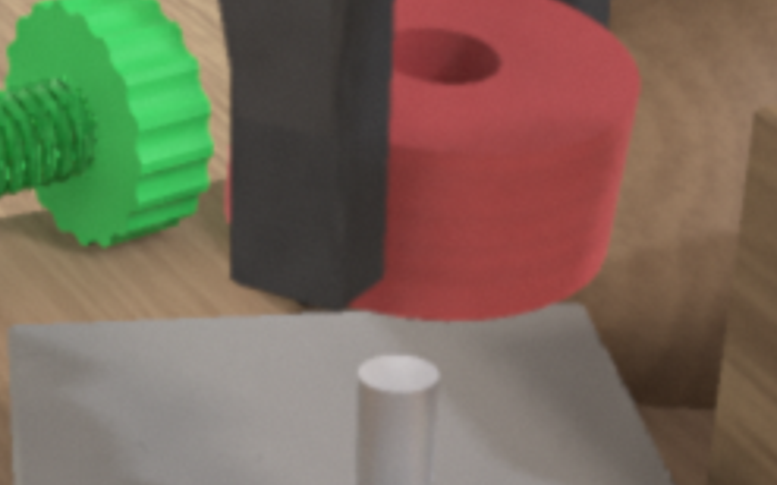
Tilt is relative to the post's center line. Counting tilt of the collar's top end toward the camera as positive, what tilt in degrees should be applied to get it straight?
-6°

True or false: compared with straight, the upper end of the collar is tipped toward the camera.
True

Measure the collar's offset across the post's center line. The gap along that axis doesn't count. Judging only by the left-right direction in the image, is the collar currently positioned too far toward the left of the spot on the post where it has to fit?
No

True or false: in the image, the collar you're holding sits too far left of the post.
False

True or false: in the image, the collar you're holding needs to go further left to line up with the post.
True

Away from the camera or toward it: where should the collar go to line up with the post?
Away from it

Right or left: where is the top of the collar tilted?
right

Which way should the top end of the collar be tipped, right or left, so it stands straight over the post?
It should be tipped left.
